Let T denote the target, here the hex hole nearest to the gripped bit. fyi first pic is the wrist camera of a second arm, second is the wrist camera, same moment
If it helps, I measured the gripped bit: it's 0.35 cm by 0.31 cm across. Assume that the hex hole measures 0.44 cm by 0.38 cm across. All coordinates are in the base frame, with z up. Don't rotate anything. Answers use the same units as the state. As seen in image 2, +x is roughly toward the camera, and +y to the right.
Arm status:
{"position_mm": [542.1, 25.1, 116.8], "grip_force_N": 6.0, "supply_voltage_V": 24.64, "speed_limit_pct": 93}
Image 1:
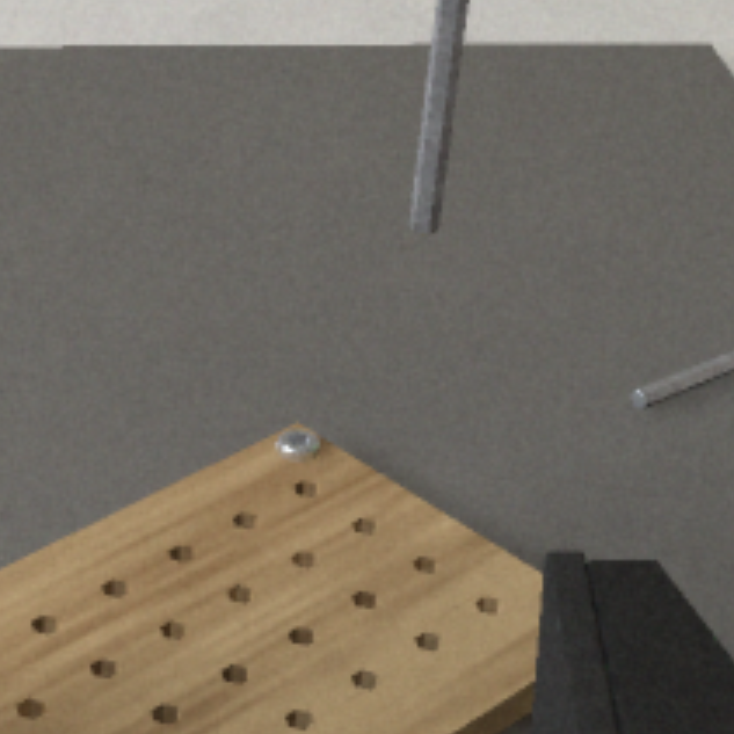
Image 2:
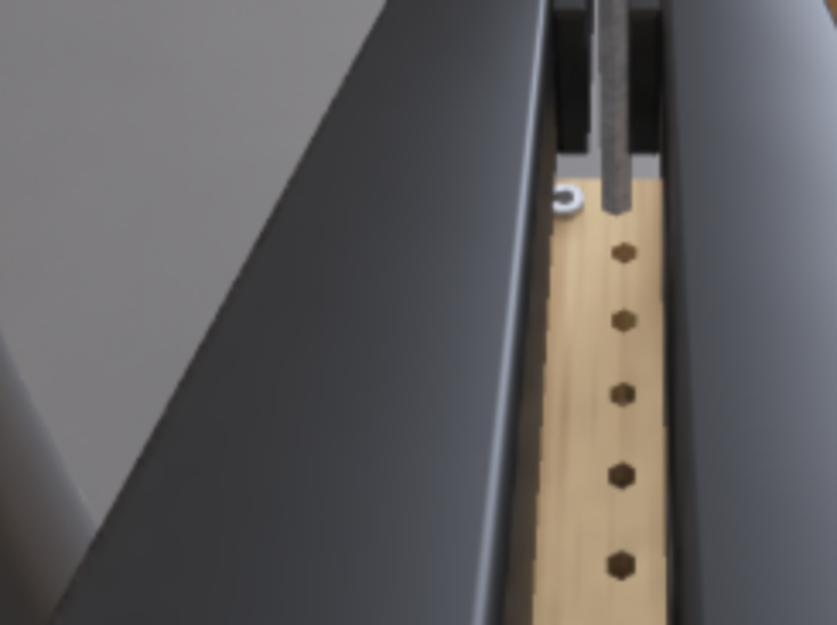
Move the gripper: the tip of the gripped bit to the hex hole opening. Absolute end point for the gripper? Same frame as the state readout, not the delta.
[542.1, 25.1, 48.1]

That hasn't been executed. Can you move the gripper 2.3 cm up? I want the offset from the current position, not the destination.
[0.0, 0.0, 23.0]

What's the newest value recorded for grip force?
6.0 N
